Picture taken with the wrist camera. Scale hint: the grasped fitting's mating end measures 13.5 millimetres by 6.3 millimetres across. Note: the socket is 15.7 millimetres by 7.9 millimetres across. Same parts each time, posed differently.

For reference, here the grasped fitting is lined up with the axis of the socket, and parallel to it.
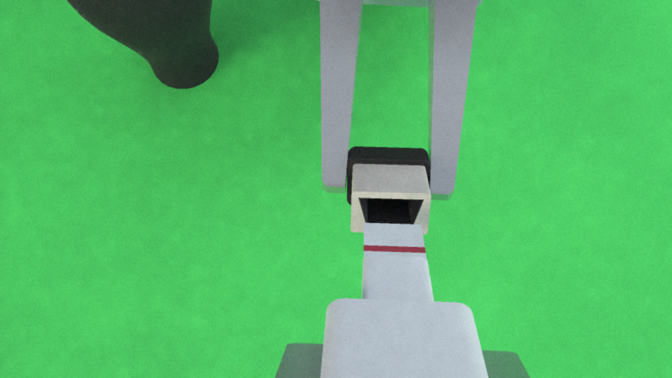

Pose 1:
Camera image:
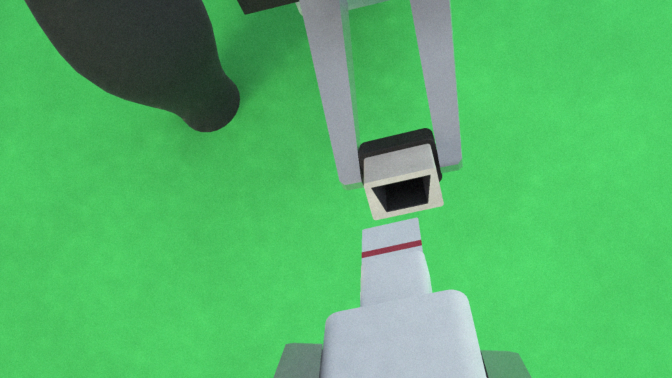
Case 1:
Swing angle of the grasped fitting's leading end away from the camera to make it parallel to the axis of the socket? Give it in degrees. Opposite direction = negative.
0.2
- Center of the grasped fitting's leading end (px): (393, 233)

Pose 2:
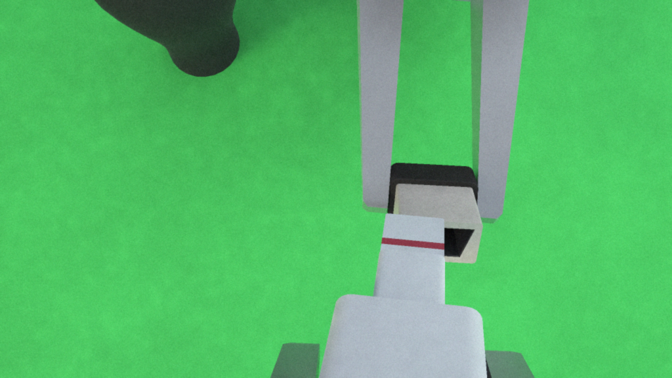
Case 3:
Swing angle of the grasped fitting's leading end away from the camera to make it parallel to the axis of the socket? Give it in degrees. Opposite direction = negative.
-1.5
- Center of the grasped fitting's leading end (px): (413, 226)

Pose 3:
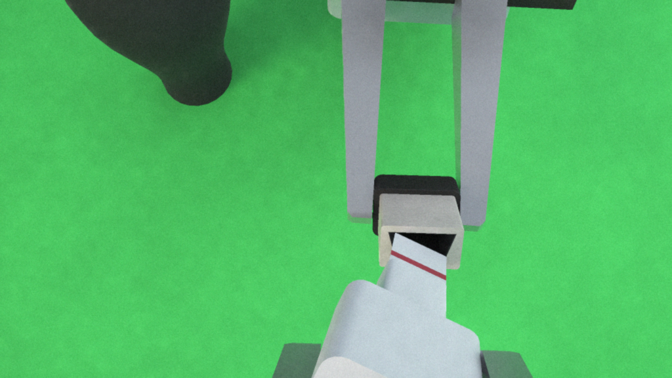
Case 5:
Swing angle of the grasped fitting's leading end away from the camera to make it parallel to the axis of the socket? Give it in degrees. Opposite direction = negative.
-8.8
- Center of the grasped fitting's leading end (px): (415, 254)

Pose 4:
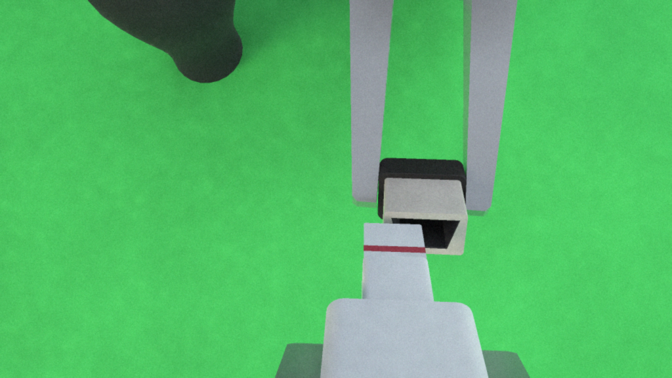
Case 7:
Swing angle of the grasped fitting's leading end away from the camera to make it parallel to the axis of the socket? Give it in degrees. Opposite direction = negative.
-2.9
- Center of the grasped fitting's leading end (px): (391, 234)

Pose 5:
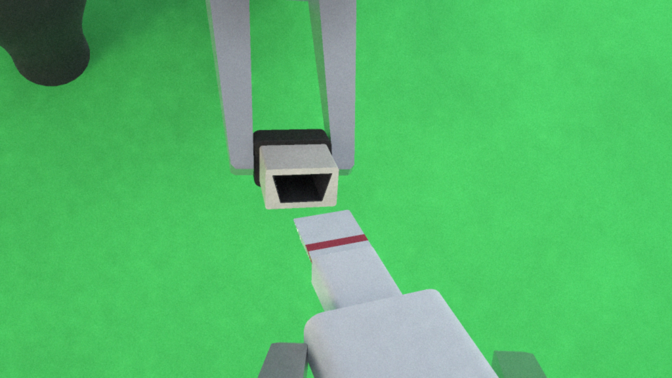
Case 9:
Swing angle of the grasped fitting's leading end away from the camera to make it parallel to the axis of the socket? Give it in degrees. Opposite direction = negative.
7.8
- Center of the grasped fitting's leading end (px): (320, 224)

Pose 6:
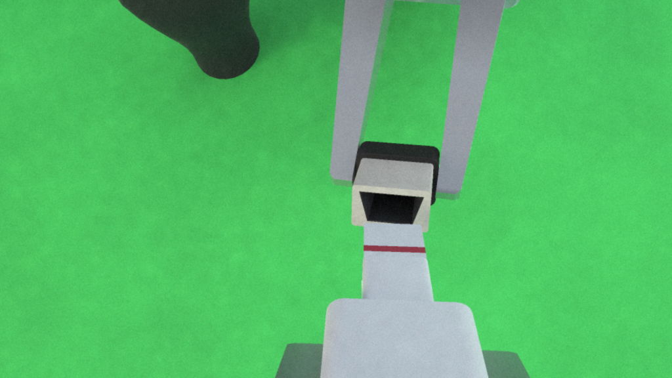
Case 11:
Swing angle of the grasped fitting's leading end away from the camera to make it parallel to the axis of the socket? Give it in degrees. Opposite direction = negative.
-1.0
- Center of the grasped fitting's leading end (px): (391, 234)

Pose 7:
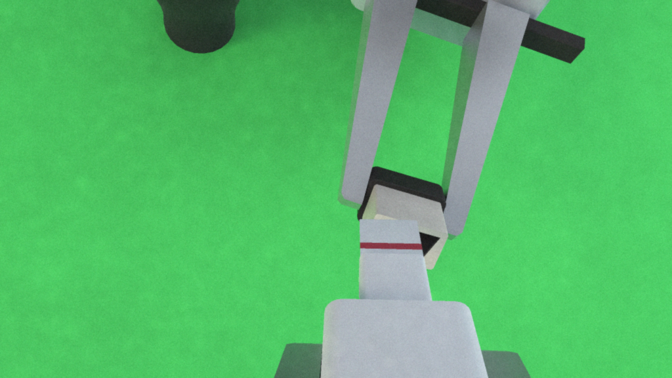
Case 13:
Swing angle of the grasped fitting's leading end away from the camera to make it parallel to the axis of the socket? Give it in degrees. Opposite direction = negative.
1.5
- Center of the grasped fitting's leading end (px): (387, 230)
